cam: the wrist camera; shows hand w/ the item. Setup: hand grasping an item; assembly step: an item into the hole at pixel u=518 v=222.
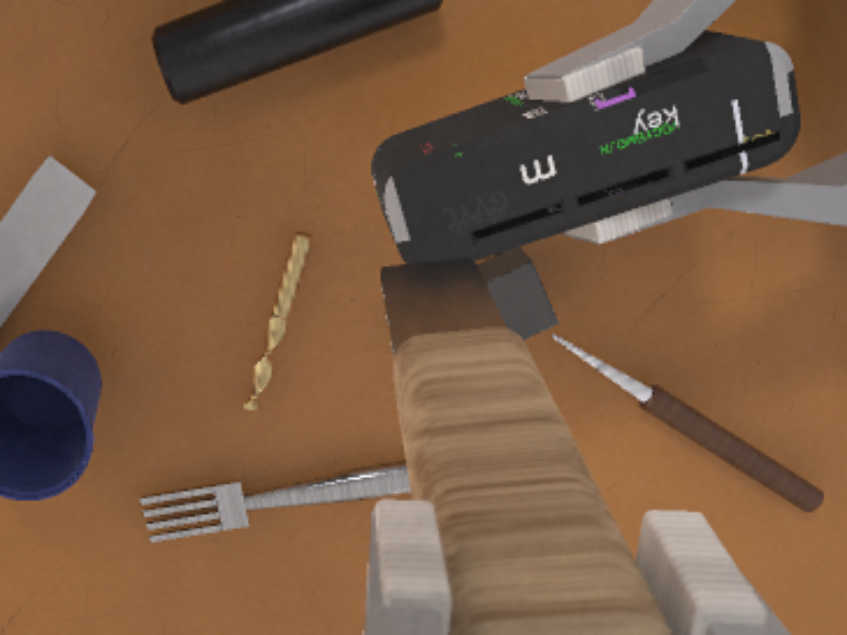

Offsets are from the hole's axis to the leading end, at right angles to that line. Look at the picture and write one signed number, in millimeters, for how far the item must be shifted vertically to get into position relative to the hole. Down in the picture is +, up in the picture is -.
-3.4 mm

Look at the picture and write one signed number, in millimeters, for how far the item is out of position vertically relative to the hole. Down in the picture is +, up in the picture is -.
+3.4 mm

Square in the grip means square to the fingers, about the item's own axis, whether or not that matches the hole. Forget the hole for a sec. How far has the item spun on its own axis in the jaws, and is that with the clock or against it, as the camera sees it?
8 degrees against the clock

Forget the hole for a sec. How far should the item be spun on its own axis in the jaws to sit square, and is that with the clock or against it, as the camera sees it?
8 degrees with the clock

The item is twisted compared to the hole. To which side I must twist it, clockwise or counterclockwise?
Counterclockwise

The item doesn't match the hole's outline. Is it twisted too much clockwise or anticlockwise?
clockwise

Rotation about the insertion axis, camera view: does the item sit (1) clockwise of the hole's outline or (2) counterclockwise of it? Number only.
1

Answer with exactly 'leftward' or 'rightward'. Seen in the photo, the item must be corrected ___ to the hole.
rightward

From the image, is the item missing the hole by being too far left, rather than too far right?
Yes

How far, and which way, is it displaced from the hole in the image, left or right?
24.5 mm left

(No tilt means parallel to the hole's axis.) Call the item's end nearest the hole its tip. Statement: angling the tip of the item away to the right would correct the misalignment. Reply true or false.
false
